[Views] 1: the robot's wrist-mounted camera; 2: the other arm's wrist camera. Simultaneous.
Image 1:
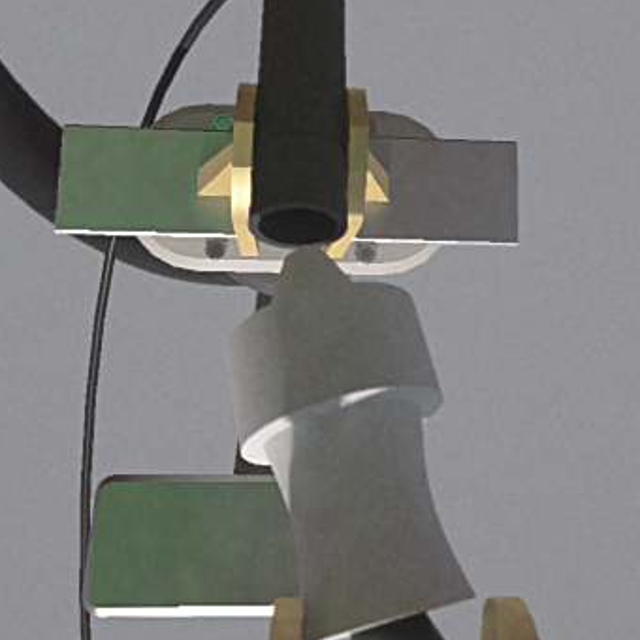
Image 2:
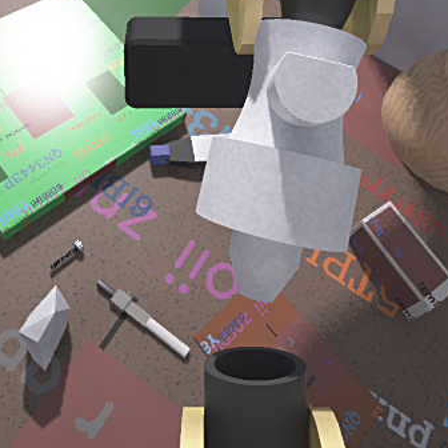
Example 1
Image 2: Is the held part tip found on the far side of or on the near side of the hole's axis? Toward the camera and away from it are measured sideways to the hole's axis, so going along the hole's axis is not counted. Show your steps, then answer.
Image 2: tip at (255, 296), hole at (254, 364)
Image 1: tip at (304, 256), hole at (298, 227)
Let g be the gap along the axis, d the offset away from image 2's camera, and s the offset to the right in image 2
s ≈ 0.3 mm
In image 2 it looks 9.3 mm out along the axis: 0.94 g + 0.33 d = 9.3
In image 1 it looks 3.8 mm out along the axis: 0.89 g - 0.46 d + 0.05 s = 3.8
Solving: g = 7.6 mm, d = 6.5 mm
Answer: far side

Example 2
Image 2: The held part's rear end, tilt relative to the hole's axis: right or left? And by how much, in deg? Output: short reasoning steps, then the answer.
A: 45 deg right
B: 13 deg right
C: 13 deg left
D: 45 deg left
Tip at (255, 296)
30 mm back along its center line: (294, 107)
If it were straight, that would be at (253, 102)
The difference has a component of 41.3 px right
At about 6.15 px/mm, that's 41.3 / 6.15 = 6.7 mm
Its rear end leans asin(6.7 / 30) = 13° that way, so its tip points left
Answer: B

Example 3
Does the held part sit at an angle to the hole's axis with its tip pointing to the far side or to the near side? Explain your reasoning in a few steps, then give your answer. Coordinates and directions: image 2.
If it were straight, the held part would be seen about 76° from end-on
It's seen about 78° from end-on
Its rear end leans 78 - 76 = 2° to the far side, so its tip points to the near side
Answer: near side
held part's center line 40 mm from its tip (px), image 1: (383, 600)
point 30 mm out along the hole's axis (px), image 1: (292, 447)
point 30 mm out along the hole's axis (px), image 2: (252, 149)
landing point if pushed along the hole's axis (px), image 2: (256, 348)
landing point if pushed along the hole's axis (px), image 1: (305, 206)

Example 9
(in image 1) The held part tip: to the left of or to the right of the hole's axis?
right

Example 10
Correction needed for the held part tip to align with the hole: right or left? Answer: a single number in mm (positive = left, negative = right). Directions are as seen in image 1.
0.9
